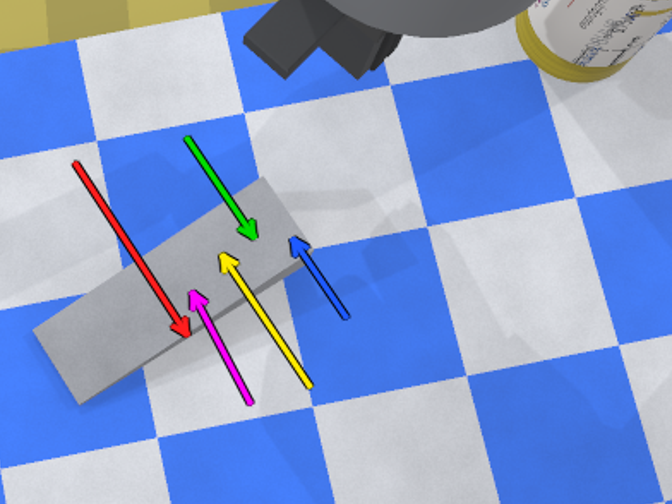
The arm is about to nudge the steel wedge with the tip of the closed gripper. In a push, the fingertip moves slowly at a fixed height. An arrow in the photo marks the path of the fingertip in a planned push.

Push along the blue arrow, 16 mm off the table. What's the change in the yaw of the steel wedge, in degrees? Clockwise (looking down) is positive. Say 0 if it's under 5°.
-16

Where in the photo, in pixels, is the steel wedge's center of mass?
[199, 275]

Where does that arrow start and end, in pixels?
From [346, 317] to [293, 239]
